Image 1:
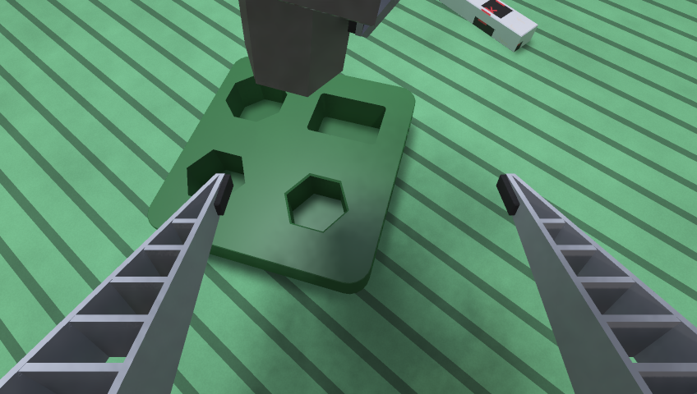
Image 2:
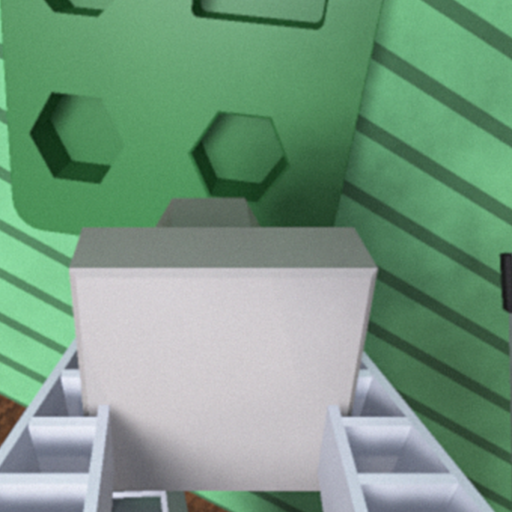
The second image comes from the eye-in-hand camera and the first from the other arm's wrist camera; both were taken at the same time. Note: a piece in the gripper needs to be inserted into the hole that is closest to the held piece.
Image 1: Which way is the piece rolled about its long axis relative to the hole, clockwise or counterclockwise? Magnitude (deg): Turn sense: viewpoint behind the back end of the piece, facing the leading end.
counterclockwise, 5°
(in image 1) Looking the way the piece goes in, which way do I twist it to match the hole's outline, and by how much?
Clockwise, 5°
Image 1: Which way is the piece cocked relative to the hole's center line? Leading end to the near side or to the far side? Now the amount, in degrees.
far side, 4°
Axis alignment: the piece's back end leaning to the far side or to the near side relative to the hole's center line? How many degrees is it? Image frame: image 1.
near side, 4°
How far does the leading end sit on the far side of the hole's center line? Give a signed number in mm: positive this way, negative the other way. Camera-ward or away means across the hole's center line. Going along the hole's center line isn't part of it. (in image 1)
4.5
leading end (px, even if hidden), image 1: (294, 60)
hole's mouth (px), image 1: (316, 201)
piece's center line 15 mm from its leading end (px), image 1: (294, 19)
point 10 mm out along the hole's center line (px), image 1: (314, 193)
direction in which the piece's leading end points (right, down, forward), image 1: [-0.14, 0.40, 0.90]
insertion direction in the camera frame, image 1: [0.01, 0.45, 0.90]
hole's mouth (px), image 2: (238, 160)
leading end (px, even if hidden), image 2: (207, 252)
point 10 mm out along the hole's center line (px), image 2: (236, 168)
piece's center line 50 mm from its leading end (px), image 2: (217, 384)
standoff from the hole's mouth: 91.1 mm
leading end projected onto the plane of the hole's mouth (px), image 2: (240, 145)
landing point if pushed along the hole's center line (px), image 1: (318, 193)
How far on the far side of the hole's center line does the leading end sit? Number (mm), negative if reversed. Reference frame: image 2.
-4.9
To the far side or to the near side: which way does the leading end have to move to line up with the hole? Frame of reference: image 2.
far side
